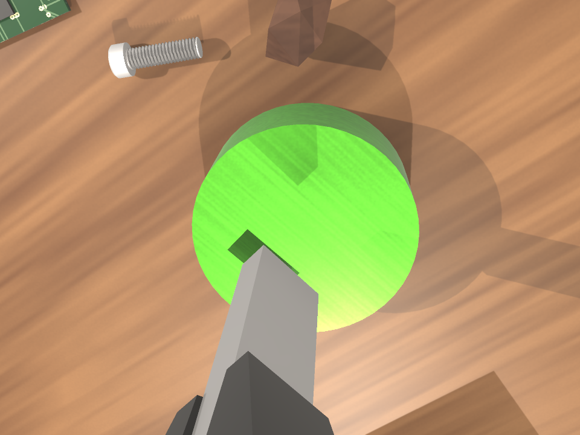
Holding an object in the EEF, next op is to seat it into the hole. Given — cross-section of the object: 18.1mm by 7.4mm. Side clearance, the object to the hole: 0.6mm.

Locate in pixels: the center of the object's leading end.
[280, 279]

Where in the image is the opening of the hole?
[263, 261]

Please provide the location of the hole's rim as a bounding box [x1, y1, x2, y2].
[227, 229, 299, 292]

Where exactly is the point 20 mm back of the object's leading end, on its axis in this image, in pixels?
[273, 324]

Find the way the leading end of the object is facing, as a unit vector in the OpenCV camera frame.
[0.07, -0.38, 0.92]

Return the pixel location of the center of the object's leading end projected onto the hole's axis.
[252, 308]

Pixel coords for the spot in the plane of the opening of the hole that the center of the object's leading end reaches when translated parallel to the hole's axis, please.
[288, 235]

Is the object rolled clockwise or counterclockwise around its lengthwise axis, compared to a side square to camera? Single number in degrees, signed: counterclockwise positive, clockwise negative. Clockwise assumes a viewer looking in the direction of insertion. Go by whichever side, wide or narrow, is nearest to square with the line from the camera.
-35

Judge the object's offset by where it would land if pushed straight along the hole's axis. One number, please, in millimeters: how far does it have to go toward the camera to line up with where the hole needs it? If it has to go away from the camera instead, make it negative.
-9.2 mm

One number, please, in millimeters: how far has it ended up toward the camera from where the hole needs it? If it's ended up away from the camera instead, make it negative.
+9.2 mm

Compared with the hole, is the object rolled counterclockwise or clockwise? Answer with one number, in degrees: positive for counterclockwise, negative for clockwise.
-2

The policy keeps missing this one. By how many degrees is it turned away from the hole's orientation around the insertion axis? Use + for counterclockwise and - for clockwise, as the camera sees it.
-2°
